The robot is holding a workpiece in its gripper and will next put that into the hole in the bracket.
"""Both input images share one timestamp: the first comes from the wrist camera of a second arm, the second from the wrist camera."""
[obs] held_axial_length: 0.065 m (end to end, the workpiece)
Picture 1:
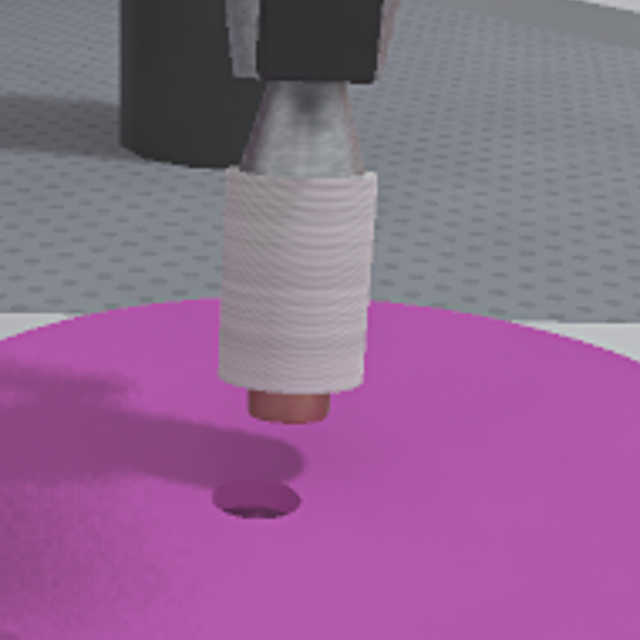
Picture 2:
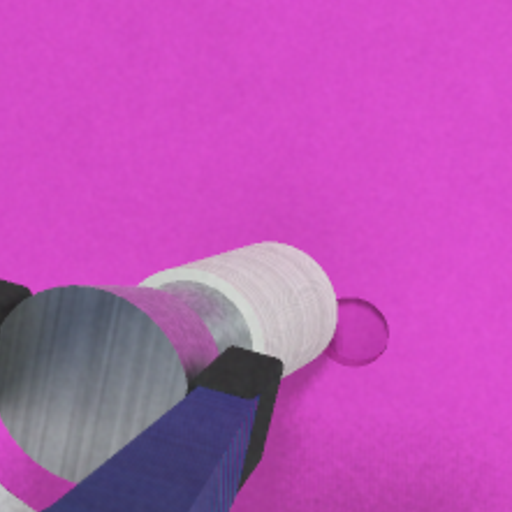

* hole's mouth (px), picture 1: (255,498)
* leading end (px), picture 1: (287,414)
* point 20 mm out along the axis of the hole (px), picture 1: (262,377)
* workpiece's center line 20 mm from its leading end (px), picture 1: (295,287)
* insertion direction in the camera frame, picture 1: [-0.02, 0.86, 0.51]
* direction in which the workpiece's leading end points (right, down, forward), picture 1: [-0.03, 0.93, 0.36]
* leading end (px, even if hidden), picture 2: (288,300)
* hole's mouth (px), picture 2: (352,332)
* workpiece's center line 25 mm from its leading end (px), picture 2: (227,327)
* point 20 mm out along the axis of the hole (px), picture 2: (332,362)
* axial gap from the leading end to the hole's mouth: 9 mm
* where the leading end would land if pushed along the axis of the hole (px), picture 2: (299,289)
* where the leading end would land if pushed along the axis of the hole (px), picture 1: (284,467)
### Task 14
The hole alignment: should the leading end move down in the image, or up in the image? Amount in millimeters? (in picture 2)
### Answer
9 mm down
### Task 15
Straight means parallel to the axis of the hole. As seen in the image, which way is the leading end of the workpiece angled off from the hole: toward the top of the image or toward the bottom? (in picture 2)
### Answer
bottom
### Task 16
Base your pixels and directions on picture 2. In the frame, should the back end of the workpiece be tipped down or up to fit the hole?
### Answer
down
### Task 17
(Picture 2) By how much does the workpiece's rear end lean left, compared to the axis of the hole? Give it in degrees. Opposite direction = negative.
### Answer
9
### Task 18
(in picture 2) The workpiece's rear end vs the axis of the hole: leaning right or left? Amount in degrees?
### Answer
9° left
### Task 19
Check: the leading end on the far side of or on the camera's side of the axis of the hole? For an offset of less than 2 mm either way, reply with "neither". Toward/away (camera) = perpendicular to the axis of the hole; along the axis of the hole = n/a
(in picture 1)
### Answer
far side
